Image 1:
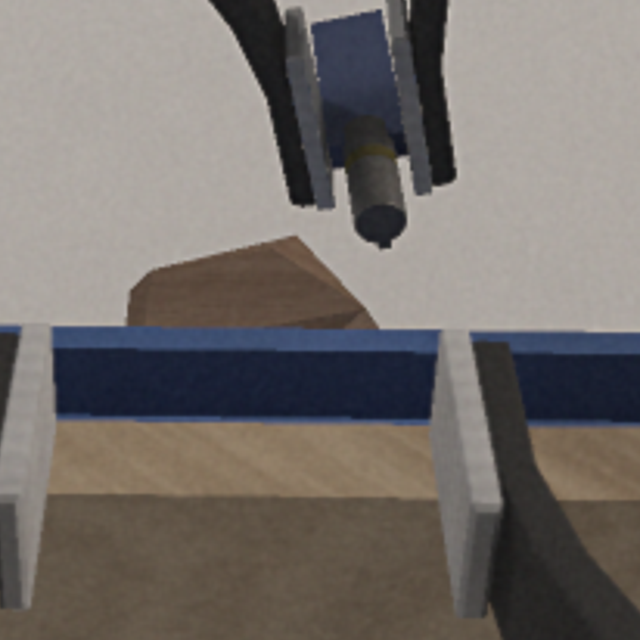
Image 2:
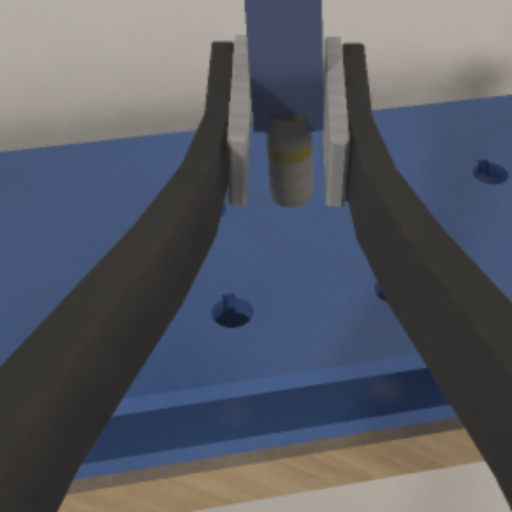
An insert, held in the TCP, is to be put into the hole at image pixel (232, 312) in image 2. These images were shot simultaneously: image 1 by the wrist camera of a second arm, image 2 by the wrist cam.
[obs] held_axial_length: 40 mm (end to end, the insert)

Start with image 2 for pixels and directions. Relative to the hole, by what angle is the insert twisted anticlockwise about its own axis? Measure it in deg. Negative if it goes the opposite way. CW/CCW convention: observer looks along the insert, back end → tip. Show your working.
Across its tip, its midline runs from (269,193) to (313,192)
Matched to the hole, that would run from (270,196) to (312,189)
So it's rolled about 12° clockwise
Answer: -12
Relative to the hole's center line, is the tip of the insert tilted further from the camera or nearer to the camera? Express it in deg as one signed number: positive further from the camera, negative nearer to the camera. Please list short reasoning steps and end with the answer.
Tip at (291,193)
30 mm back along its center line: (284,25)
If it were straight, that would be at (294,13)
The difference has a component of 11.0 px nearer to the camera
At about 3.73 px/mm, that's 11.0 / 3.73 = 2.9 mm
Its back end leans asin(2.9 / 30) = 6° that way, so its tip points further from the camera
Answer: 6
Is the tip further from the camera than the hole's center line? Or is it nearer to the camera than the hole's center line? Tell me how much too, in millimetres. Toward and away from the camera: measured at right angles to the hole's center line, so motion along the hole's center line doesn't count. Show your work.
Image 2: tip at (291,193), hole at (232,312)
Image 1: tip at (380,224), hole at (315,434)
Let g be the gap along the axis, d the offset away from image 2's camera, and s the offset to the right in image 2
s ≈ 9.3 mm
In image 2 it looks 16.9 mm out along the axis: 0.71 g + 0.71 d - 0.03 s = 16.9
In image 1 it looks 24.5 mm out along the axis: 0.68 g - 0.73 d + 0.09 s = 24.5
Solving: g = 29.3 mm, d = -5.1 mm
Answer: Nearer, 5.1 mm
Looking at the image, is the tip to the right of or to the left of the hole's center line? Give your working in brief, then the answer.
Tip at (291,193), hole at (232,312)
Gap along the axis ≈ 29.4 mm
Pushed straight in, it lands at (289,334)
Its miss has a component of 56.6 px to the right
Scale that way ≈ 6.08 px/mm
Offset = 56.6 / 6.08 = 9.3 mm
Answer: Right
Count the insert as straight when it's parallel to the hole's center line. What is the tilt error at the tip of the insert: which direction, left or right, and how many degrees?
Right, 3°
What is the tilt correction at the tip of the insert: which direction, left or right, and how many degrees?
Left, 3°
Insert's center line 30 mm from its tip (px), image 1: (355,71)
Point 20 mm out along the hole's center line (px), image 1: (311,318)
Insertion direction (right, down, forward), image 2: [0.00, 0.84, 0.55]
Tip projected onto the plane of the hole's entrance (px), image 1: (395,388)
